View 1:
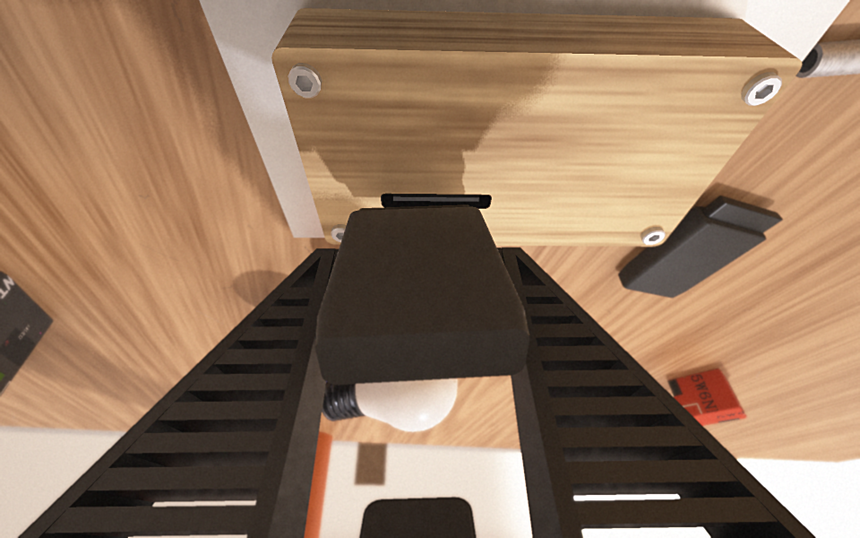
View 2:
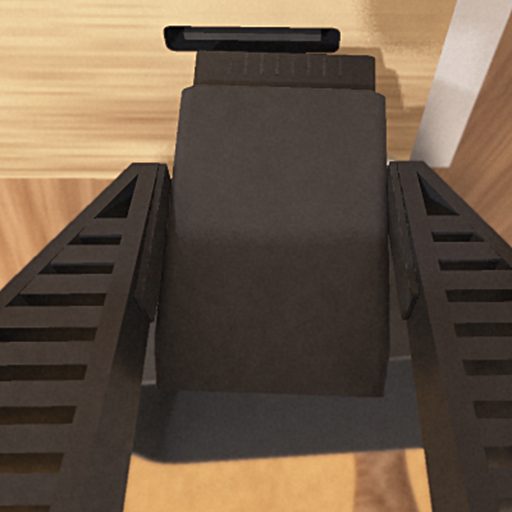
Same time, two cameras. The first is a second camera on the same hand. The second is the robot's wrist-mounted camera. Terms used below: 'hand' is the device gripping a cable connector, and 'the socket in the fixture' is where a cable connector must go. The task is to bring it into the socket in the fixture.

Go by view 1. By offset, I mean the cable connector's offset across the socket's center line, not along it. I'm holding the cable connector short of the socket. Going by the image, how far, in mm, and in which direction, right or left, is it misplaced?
5.4 mm, left
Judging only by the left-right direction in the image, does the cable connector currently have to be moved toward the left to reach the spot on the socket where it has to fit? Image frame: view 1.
No
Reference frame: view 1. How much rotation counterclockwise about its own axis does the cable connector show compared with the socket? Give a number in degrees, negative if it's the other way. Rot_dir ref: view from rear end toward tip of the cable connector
1
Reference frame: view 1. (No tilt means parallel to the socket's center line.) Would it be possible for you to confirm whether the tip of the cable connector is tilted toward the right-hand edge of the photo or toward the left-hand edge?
It is tilted toward the left-hand edge.
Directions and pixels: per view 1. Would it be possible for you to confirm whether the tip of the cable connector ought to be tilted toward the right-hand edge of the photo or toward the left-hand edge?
It ought to be tilted toward the right-hand edge.
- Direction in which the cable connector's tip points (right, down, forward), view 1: [-0.06, -0.53, 0.85]
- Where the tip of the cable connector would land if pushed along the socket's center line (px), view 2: (285, 40)
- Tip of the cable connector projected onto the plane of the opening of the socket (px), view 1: (415, 200)
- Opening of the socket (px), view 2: (252, 39)
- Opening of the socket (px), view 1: (436, 201)
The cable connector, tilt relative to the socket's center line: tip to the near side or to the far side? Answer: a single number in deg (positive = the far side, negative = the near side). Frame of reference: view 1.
20
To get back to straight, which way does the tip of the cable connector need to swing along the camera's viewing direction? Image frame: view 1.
Toward the camera
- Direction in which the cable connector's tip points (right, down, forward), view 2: [0.04, -0.95, 0.30]
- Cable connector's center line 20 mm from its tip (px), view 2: (280, 178)
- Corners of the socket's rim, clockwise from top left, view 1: (380, 193), (492, 194), (489, 208), (381, 207)
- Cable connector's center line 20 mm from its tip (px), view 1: (417, 253)
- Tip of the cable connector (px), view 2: (285, 59)
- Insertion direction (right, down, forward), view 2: [-0.01, -0.79, 0.61]
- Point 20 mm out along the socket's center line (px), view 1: (438, 261)
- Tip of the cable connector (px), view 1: (415, 214)
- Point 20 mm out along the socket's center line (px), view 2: (247, 127)
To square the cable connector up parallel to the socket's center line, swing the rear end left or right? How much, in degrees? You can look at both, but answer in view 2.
2° right
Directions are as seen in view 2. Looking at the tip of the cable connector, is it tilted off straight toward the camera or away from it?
Toward
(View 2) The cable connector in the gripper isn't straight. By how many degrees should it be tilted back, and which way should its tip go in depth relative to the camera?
20°, tip away from the camera
